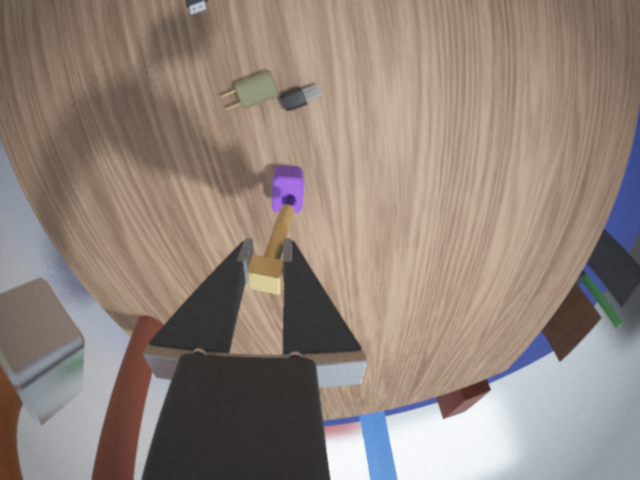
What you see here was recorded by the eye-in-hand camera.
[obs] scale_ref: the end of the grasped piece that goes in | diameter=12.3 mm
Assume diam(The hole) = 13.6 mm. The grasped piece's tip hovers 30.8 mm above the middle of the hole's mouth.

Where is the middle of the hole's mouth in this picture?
(288, 200)
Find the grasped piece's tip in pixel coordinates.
(287, 210)
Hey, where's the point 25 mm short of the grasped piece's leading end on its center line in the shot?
(280, 231)
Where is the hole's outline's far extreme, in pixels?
(288, 207)
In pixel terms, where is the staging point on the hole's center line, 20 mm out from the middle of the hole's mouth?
(288, 211)
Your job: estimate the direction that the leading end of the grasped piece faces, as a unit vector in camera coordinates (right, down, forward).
[0.14, -0.73, 0.67]
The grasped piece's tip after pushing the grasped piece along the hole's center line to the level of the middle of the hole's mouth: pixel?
(287, 193)
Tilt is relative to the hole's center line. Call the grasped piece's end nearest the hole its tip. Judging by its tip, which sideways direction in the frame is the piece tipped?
Right
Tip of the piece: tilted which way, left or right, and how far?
12° to the right
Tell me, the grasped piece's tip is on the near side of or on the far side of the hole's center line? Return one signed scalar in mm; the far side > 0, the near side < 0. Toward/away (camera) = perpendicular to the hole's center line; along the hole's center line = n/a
-7.8
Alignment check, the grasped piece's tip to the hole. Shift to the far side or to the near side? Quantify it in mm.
Far side, 7.8 mm
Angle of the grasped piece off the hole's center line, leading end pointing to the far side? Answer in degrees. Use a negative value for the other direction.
-11
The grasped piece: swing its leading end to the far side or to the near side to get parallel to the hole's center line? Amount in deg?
Far side, 11°
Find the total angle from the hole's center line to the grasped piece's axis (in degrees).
16°
